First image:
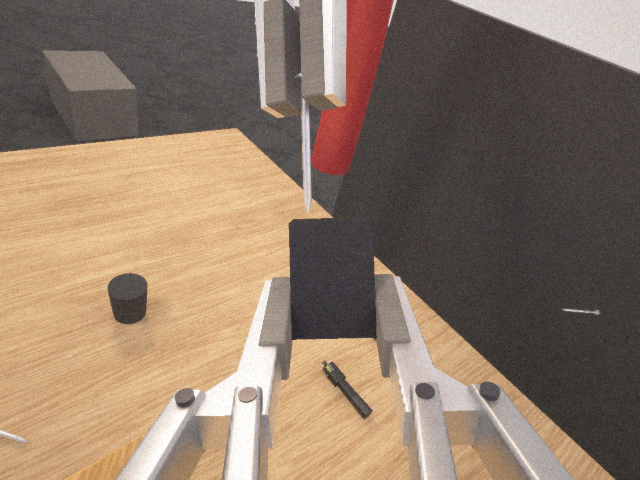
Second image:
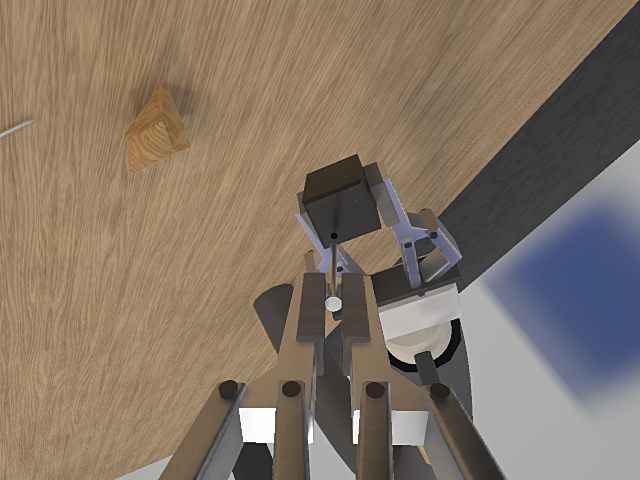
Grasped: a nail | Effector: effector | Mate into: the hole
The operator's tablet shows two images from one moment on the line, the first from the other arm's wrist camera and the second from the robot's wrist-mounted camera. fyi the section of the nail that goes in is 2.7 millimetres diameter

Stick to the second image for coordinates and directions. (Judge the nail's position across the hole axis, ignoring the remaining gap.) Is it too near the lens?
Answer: No

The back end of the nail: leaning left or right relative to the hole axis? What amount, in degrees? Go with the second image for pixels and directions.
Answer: 0°

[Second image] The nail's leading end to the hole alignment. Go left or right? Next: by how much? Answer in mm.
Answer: 0 mm
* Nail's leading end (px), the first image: [308, 213]
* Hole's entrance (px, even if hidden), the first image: [310, 219]
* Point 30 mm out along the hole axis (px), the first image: [307, 131]
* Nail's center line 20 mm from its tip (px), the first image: [306, 154]
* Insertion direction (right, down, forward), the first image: [0.03, 1.00, -0.04]
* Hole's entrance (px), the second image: [334, 236]
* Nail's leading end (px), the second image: [333, 240]
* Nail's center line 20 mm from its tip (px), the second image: [333, 264]
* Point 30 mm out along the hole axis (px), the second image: [334, 271]
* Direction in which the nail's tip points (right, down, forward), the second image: [0.03, -0.46, 0.89]
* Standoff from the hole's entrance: 2 mm
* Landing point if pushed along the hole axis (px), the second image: [333, 238]
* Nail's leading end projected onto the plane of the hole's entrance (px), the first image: [308, 219]
